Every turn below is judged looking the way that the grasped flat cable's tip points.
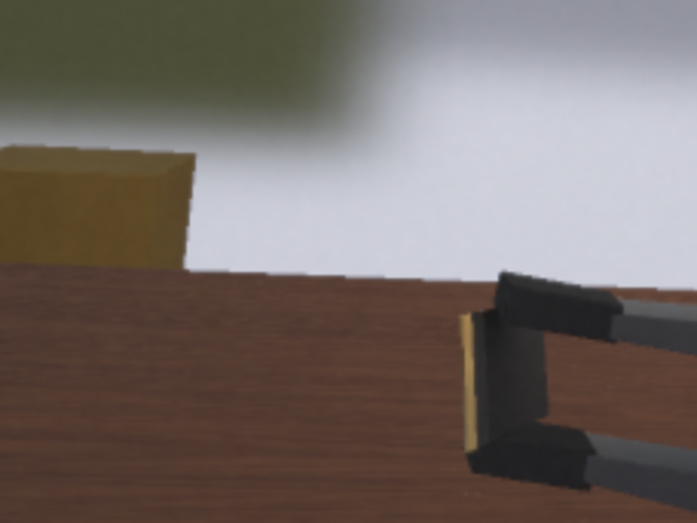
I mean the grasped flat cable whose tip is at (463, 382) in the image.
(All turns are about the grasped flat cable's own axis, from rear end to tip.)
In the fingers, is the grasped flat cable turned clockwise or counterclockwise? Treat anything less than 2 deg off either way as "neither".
clockwise

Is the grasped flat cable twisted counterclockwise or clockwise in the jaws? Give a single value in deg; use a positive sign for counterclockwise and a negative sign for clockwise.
-17
